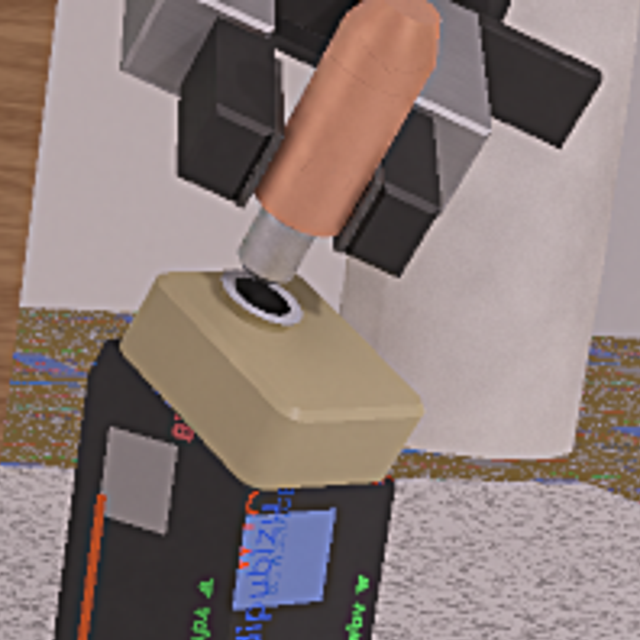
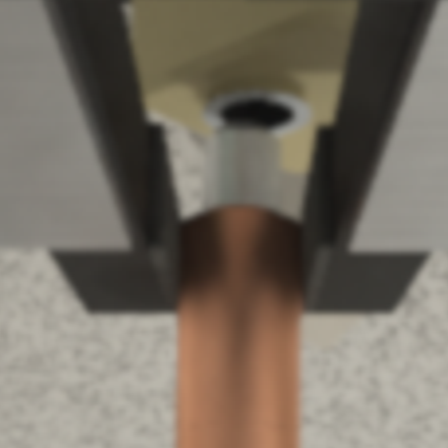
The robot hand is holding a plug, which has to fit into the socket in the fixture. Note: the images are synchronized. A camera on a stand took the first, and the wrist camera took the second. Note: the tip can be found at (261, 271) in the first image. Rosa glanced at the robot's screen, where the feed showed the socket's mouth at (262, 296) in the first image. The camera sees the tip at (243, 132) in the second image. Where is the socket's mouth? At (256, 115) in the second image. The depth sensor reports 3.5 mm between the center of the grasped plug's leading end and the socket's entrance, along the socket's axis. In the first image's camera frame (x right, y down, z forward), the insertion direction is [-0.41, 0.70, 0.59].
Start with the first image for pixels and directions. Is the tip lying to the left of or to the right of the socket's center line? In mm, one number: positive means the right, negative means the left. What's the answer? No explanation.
-2
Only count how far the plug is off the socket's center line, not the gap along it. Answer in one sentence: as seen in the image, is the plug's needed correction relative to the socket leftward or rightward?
Its needed correction is rightward.
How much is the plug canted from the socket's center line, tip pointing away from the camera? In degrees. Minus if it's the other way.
2
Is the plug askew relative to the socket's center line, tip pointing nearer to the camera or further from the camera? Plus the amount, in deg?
further, 2°
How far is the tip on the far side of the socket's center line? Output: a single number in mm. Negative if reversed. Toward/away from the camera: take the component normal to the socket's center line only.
2
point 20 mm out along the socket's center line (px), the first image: (315, 204)
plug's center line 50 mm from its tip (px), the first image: (394, 32)
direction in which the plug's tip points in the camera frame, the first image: [-0.39, 0.69, 0.61]
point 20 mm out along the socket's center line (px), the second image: (256, 247)
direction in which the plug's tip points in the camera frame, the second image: [0.02, -1.00, 0.09]
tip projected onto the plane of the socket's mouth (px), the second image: (243, 109)
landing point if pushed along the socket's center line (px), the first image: (251, 286)
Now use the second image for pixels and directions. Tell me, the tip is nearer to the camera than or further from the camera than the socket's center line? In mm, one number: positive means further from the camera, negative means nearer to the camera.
-2
